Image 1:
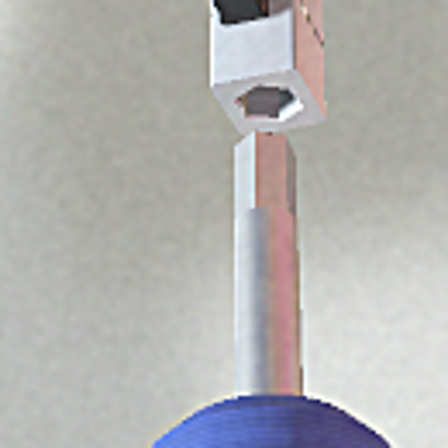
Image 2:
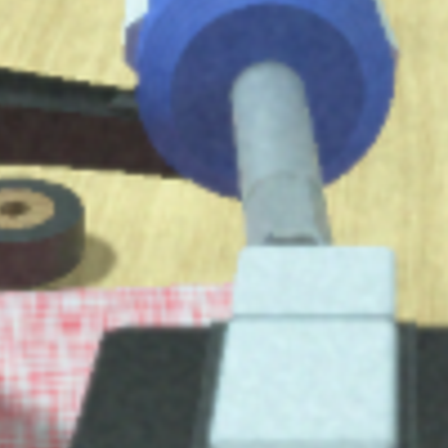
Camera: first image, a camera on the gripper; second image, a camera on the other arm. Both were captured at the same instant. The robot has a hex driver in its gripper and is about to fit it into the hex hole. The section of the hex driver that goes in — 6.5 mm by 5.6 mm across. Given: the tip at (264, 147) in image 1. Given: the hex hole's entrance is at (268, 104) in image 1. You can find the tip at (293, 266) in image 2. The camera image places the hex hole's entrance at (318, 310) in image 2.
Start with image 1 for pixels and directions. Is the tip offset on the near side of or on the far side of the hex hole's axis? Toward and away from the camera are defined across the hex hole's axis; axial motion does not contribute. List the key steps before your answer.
Image 1: tip at (264, 147), hex hole at (268, 104)
Image 2: tip at (293, 266), hex hole at (318, 310)
Let g be the gap along the axis, d the offset away from image 1's camera, and s the offset to the right in image 1
s ≈ -0.5 mm
In image 1 it looks 4.4 mm out along the axis: 0.84 g + 0.54 d = 4.4
In image 2 it looks -2.0 mm across the axis (right is positive): 0.92 d + 0.39 s = -2.0
Solving: g = 6.5 mm, d = -2.0 mm
Answer: Near side
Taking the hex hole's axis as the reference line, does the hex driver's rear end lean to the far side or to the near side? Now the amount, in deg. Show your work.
Tip at (264, 147)
30 mm back along its center line: (269, 398)
If it were straight, that would be at (266, 415)
The difference has a component of 14.6 px to the near side
At about 3.91 px/mm, that's 14.6 / 3.91 = 3.7 mm
Its rear end leans asin(3.7 / 30) = 7° that way, so its tip points to the far side
Answer: Near side, 7°
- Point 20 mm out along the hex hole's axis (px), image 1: (270, 271)
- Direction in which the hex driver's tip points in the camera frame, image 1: [-0.03, -0.87, 0.50]
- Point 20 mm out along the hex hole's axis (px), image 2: (327, 181)
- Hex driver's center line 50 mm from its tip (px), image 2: (259, 36)
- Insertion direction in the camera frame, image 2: [0.00, 0.32, -0.95]
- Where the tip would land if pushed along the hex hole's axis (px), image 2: (288, 313)
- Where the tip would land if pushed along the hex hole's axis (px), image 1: (264, 93)
